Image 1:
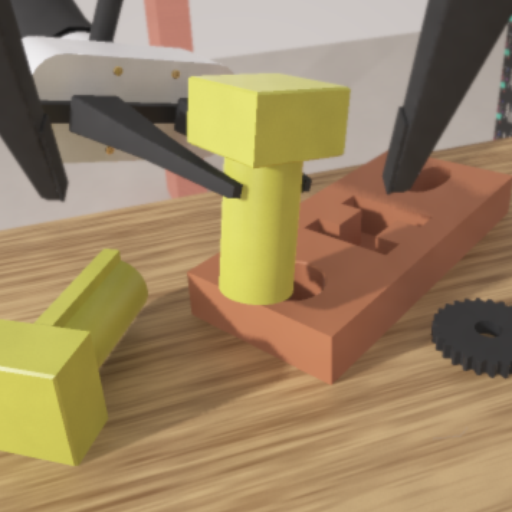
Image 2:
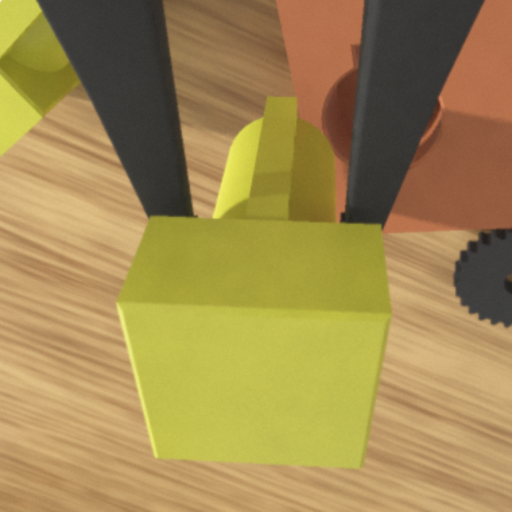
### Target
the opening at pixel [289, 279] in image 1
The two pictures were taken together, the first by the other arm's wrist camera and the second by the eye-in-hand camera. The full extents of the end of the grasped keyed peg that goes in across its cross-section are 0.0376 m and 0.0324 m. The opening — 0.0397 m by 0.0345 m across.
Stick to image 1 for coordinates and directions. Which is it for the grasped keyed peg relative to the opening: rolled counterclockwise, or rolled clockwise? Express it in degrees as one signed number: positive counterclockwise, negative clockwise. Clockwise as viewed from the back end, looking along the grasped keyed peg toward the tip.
-13

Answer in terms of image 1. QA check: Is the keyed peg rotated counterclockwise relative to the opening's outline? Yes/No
No

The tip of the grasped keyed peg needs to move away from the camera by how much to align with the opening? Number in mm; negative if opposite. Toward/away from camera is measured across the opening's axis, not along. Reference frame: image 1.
25.4

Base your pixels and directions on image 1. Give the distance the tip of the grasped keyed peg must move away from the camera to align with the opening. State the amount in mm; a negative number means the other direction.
25.4

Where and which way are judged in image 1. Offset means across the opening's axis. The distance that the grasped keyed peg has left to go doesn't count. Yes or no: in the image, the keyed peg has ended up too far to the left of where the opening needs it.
Yes

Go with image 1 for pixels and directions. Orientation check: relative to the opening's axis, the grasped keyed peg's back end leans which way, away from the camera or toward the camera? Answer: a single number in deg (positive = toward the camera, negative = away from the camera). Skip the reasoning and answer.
-8

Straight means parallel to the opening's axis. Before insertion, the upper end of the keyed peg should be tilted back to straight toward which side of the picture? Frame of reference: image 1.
Left

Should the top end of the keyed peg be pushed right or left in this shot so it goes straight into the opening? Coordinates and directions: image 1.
Left.

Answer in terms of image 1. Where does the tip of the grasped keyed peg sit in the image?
(256, 287)

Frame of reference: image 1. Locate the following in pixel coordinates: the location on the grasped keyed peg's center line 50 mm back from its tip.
(262, 178)

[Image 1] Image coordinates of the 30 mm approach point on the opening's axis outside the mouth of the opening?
(287, 225)

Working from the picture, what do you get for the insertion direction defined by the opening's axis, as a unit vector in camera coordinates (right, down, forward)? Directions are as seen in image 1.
[0.06, 0.89, 0.45]

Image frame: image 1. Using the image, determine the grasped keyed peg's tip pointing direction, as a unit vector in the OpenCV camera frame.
[-0.05, 0.94, 0.33]

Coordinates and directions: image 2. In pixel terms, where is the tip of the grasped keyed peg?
(281, 166)

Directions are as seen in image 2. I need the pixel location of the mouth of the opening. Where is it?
(381, 122)

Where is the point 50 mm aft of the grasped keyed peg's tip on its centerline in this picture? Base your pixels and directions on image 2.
(270, 269)

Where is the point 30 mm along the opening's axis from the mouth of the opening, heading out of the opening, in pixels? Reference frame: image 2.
(370, 175)

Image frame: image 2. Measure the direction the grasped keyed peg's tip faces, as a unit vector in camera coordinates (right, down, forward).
[0.05, -0.68, 0.73]

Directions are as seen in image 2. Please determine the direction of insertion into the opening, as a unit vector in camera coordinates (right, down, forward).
[0.22, -0.69, 0.69]

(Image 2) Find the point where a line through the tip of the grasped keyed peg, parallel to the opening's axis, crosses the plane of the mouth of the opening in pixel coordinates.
(290, 145)

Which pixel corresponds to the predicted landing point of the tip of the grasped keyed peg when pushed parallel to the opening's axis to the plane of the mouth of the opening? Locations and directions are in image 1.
(257, 312)

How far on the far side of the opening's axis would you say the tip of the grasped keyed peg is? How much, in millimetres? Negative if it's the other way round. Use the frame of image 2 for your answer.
16.7
